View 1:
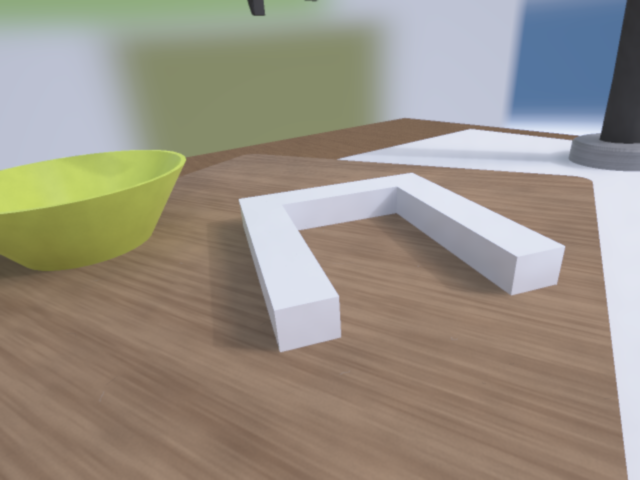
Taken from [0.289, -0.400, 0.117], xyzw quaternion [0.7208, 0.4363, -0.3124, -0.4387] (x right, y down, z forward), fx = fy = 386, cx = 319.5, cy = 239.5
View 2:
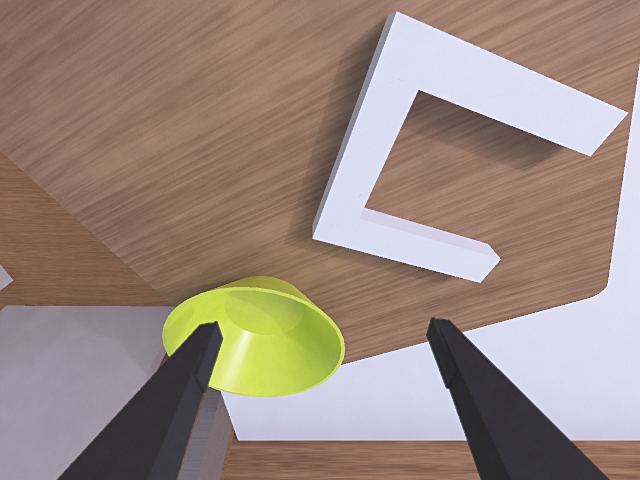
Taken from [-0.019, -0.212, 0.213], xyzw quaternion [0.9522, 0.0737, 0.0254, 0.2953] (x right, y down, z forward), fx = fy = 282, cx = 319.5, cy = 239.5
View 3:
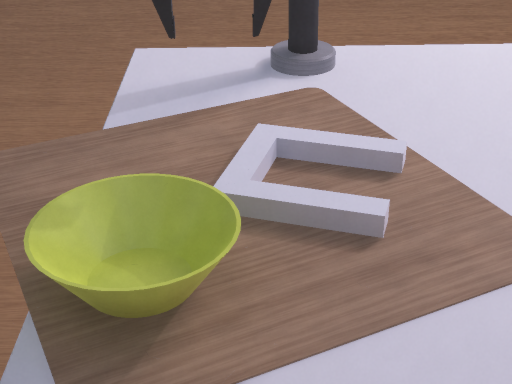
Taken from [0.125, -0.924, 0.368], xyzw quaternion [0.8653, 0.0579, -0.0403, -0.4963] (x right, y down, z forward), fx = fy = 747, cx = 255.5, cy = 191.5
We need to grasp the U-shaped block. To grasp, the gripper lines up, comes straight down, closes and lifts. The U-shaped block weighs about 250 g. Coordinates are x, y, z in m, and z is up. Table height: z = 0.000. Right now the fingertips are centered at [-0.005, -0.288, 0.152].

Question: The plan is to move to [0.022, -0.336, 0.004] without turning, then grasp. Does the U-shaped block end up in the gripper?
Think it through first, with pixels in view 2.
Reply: Open fingertips: [303, 227] and [383, 225]
Their height above the table: 0.004 m
Way in: a finger hits the U-shaped block at [389, 232].
Answer: No.

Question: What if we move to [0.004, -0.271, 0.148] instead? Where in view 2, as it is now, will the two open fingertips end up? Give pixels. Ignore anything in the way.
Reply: [251, 286] and [473, 281]

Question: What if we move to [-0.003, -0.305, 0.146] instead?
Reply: [233, 346] and [412, 342]

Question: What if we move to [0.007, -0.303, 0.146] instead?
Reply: [260, 343] and [440, 340]

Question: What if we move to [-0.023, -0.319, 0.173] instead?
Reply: [150, 435] and [361, 432]

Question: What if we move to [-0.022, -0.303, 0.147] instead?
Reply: [180, 341] and [366, 338]

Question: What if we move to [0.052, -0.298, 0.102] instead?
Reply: [362, 273] and [496, 271]

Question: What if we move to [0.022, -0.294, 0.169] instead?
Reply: [297, 397] and [525, 394]
